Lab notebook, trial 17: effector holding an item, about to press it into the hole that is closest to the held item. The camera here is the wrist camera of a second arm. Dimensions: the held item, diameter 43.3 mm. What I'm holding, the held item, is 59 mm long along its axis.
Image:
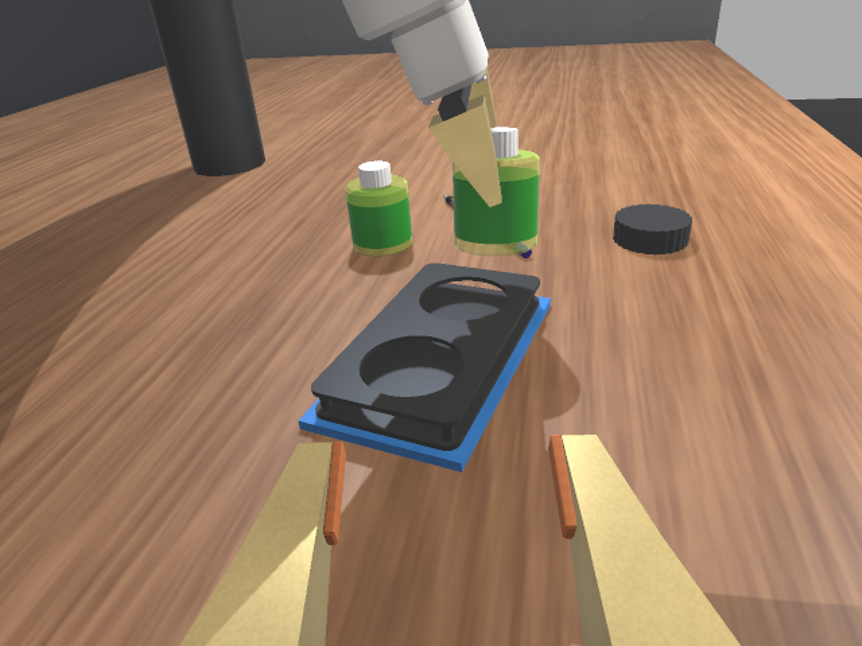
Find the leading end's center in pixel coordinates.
[495, 245]
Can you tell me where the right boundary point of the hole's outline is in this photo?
[508, 295]
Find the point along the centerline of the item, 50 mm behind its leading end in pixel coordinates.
[495, 148]
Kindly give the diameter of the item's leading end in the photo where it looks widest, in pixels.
75 px
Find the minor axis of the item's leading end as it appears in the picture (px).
21 px
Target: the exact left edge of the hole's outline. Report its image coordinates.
[419, 298]
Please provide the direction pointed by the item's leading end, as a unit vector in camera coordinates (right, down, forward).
[0.04, 0.92, 0.39]
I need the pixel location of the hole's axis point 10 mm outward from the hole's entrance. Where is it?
[462, 280]
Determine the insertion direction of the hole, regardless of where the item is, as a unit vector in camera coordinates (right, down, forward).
[0.06, 0.86, 0.51]
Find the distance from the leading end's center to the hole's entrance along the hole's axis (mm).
26.0 mm
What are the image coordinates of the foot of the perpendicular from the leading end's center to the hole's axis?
[461, 253]
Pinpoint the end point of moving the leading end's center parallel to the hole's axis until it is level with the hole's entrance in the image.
[496, 289]
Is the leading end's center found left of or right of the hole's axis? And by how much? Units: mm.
Right, 17.8 mm
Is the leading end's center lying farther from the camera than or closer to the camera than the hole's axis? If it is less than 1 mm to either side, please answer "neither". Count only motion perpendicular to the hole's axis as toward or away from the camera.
Farther
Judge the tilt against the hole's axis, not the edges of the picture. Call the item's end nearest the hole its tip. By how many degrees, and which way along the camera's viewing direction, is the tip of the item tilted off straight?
8° toward the camera
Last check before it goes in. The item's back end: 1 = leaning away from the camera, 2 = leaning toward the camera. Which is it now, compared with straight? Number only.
1
